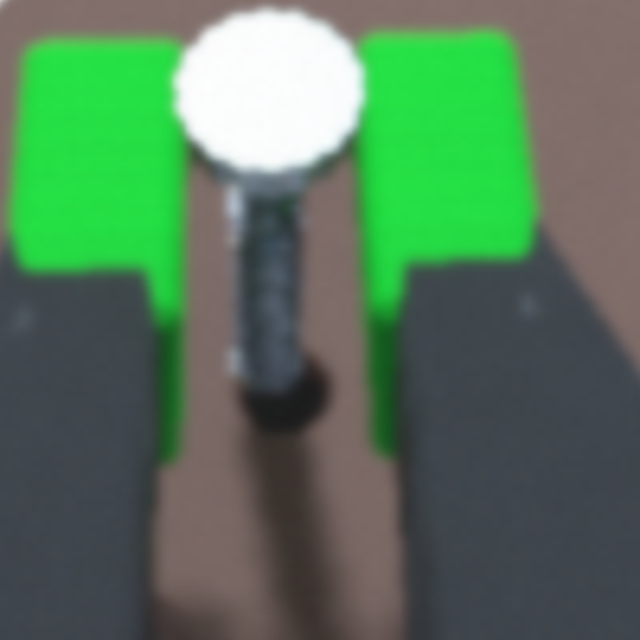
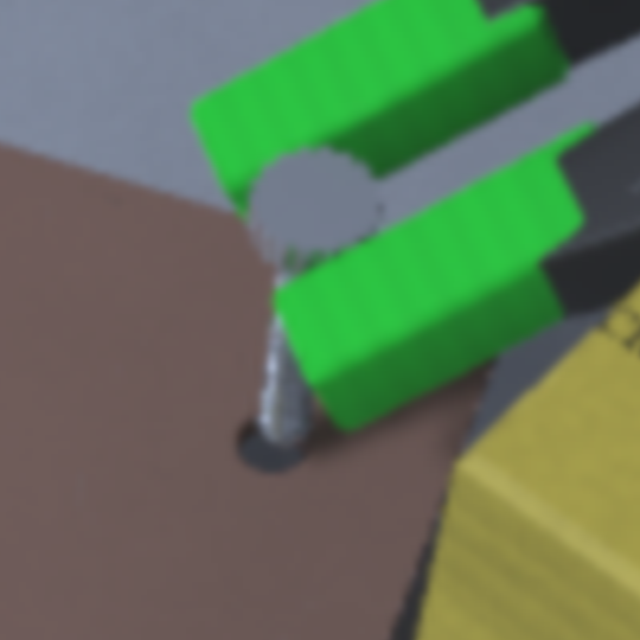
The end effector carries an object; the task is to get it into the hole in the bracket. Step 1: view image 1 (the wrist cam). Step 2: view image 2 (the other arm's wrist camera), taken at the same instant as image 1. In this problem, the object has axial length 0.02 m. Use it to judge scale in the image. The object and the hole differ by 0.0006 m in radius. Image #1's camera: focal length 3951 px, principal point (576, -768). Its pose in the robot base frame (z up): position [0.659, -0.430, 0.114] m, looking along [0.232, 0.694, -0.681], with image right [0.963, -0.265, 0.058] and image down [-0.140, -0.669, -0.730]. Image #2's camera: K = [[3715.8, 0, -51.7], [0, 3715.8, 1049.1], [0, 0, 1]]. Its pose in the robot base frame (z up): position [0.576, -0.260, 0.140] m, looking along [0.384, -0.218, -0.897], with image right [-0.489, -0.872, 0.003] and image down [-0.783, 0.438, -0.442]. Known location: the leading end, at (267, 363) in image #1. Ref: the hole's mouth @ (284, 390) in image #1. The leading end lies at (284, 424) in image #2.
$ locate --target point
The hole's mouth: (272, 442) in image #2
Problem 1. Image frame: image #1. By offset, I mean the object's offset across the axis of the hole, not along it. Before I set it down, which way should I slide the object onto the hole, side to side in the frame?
Right
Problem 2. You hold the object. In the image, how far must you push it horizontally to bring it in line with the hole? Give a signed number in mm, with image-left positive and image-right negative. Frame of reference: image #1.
-0.8 mm
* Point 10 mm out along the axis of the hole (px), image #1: (286, 265)
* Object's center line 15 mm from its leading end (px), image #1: (269, 166)
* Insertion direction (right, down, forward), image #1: [-0.06, 0.73, 0.68]
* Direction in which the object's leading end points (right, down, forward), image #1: [-0.06, 0.73, 0.68]
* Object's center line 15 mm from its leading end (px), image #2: (307, 263)
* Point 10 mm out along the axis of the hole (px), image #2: (286, 339)
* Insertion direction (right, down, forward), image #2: [0.00, 0.44, 0.90]
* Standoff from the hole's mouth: 0.0027 m
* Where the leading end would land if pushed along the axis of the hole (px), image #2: (280, 452)
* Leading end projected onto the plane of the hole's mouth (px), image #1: (266, 396)
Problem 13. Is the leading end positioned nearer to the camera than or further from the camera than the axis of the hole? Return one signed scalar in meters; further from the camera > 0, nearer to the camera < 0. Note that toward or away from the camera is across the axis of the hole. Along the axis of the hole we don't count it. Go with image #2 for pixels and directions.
-0.0006
